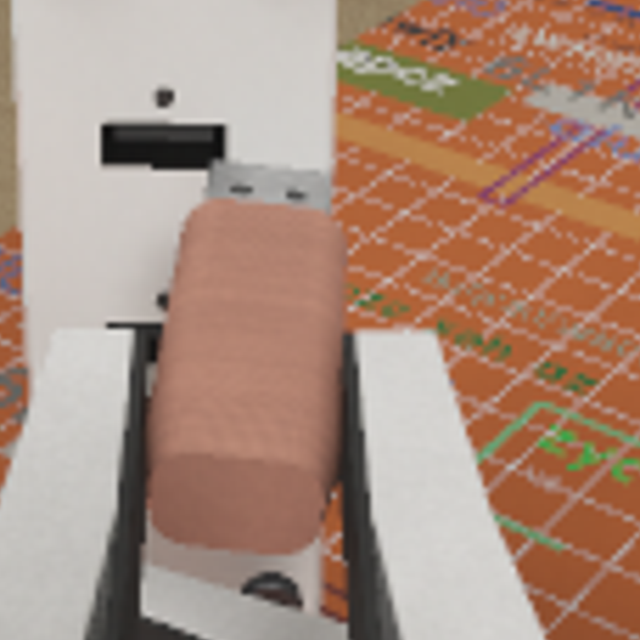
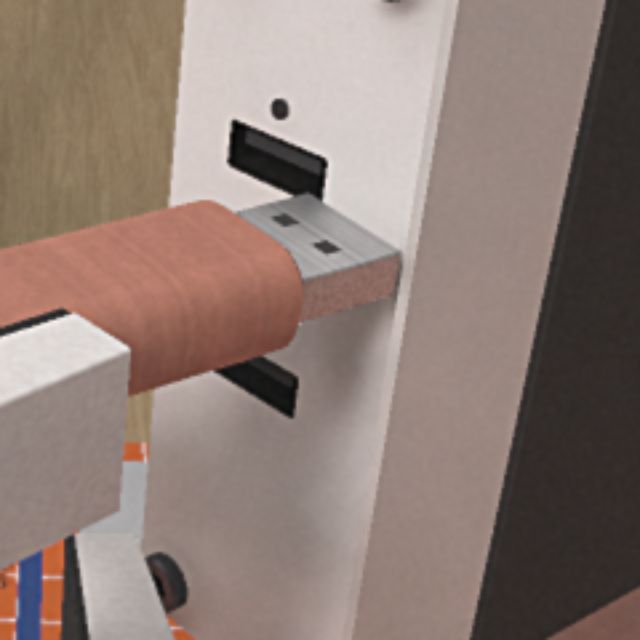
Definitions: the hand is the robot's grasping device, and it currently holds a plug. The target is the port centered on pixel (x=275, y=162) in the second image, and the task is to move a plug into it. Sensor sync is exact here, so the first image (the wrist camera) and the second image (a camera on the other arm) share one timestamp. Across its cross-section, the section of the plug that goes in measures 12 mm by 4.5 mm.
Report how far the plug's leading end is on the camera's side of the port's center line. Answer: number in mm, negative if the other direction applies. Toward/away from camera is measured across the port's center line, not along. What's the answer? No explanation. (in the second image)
7
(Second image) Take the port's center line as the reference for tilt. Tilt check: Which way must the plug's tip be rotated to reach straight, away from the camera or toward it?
The tip must be rotated 3° away from the camera.
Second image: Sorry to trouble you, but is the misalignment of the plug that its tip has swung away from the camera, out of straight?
No
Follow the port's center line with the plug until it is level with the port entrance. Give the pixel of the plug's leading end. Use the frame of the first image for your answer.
[270, 183]
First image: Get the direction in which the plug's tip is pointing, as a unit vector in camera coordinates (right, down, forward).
[0.07, -0.39, 0.92]
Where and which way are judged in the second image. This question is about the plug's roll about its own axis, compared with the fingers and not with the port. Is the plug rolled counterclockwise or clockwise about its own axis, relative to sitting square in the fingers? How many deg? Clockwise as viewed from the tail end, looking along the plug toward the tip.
clockwise, 5°
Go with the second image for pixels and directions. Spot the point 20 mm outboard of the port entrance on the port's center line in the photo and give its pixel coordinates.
[106, 210]
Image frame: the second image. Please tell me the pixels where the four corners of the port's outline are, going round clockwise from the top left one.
[231, 117], [328, 159], [321, 209], [226, 165]
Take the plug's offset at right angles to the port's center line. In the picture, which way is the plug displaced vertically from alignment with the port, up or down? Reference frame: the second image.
Down
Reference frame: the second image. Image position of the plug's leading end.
[350, 242]
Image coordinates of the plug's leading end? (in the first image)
[270, 185]
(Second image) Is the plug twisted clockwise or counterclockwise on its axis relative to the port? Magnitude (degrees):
clockwise, 5°
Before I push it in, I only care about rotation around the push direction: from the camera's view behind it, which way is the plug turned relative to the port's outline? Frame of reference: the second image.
Clockwise
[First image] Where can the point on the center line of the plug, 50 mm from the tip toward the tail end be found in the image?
[235, 501]
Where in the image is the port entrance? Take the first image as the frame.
[164, 145]
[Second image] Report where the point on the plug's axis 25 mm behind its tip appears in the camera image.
[119, 307]
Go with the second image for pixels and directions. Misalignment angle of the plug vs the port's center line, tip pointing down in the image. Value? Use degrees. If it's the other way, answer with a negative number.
2
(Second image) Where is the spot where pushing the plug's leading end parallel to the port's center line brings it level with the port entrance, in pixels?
[354, 241]
